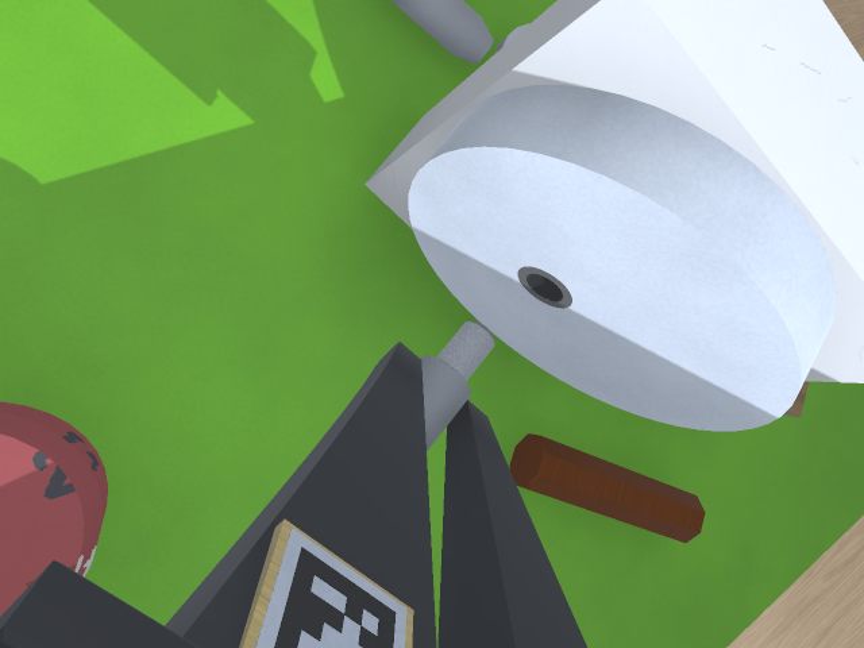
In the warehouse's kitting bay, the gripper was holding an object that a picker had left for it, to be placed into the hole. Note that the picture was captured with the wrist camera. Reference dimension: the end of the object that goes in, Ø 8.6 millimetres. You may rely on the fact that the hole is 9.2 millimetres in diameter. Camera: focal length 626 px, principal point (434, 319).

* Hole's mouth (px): (544, 287)
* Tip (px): (482, 330)
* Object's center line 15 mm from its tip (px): (443, 379)
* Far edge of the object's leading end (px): (480, 334)
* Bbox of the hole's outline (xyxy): [526, 273, 563, 301]
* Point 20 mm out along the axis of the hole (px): (495, 360)
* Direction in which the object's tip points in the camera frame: [0.61, -0.72, 0.34]
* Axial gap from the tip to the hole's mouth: 11.7 mm
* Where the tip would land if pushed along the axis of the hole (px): (509, 291)
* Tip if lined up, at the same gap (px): (516, 329)
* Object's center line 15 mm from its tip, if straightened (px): (446, 382)
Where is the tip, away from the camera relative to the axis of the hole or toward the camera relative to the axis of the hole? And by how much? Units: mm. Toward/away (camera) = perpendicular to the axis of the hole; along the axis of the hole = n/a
12.2 mm away
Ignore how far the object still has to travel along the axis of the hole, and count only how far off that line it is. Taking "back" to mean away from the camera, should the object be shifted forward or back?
forward
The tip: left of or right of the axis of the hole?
Left
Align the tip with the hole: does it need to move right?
Yes
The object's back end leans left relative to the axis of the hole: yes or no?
Yes
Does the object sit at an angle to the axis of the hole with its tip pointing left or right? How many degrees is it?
3° right
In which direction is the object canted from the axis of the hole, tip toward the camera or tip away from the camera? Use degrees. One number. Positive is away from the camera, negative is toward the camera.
2
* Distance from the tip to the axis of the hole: 13.5 mm
